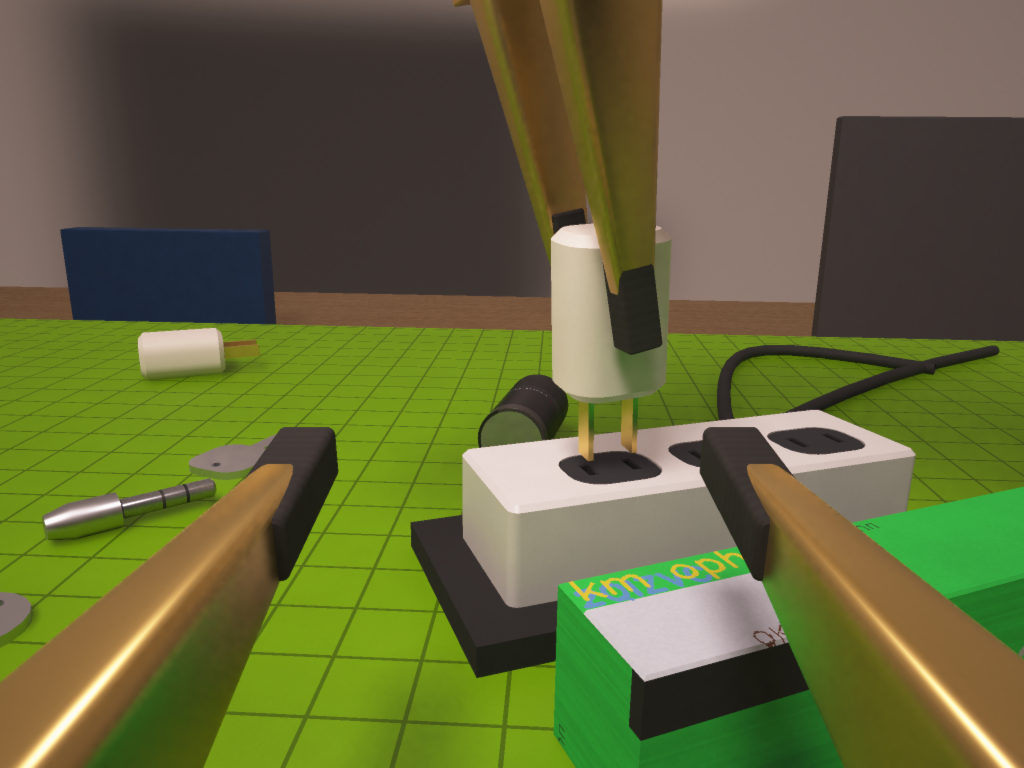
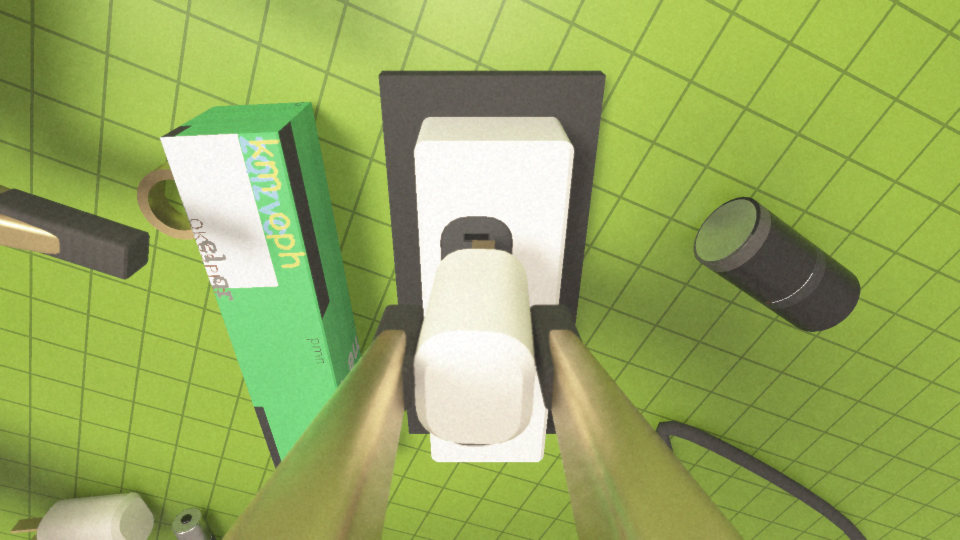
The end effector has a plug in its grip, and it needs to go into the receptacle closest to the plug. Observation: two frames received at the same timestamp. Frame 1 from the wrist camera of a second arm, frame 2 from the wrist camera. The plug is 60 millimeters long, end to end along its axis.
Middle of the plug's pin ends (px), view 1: [607, 453]
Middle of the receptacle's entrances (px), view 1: [610, 466]
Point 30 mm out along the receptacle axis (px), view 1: [615, 357]
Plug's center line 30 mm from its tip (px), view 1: [609, 346]
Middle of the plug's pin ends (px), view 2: [483, 262]
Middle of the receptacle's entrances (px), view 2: [476, 256]
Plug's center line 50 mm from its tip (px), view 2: [475, 367]
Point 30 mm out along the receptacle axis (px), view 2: [477, 315]
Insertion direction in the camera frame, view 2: [0.00, -0.51, 0.86]
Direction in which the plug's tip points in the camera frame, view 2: [0.05, -0.46, 0.89]
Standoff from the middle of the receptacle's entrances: 3.0 mm
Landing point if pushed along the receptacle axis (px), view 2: [483, 257]
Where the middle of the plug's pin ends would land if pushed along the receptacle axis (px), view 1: [606, 464]
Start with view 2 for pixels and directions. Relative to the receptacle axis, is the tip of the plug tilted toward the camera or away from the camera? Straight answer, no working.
Away
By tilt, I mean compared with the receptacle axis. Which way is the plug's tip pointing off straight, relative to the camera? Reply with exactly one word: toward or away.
away
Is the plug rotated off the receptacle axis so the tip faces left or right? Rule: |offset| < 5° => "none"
none
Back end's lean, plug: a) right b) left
b
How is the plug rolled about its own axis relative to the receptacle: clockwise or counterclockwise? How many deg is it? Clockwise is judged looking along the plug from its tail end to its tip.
0°
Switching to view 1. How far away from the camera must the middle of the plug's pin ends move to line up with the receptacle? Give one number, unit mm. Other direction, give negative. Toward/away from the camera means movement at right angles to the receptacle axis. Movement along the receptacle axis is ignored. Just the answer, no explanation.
-1.8
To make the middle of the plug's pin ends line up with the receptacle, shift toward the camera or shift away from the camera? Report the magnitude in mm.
Toward, 1.8 mm
